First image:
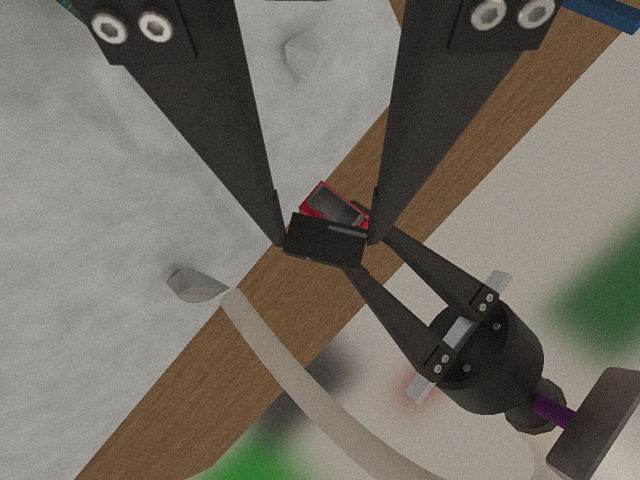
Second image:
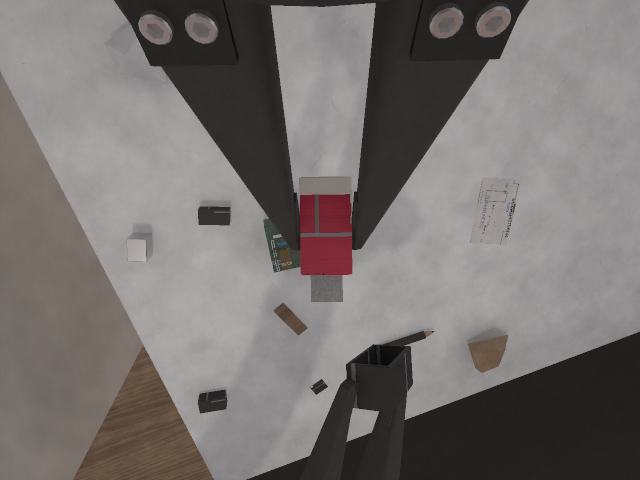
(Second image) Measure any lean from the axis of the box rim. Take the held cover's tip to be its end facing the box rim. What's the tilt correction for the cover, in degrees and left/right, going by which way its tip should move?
2.3° right
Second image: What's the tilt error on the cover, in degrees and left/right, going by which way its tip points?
2.3° left
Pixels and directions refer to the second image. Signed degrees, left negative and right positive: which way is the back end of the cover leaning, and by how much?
+2.3°
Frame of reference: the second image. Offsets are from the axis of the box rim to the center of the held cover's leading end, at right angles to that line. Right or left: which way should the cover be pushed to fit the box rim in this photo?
It should be pushed to the left.
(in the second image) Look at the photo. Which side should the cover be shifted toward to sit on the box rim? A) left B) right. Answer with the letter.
A
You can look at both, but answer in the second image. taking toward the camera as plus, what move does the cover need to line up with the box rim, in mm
-10.7 mm
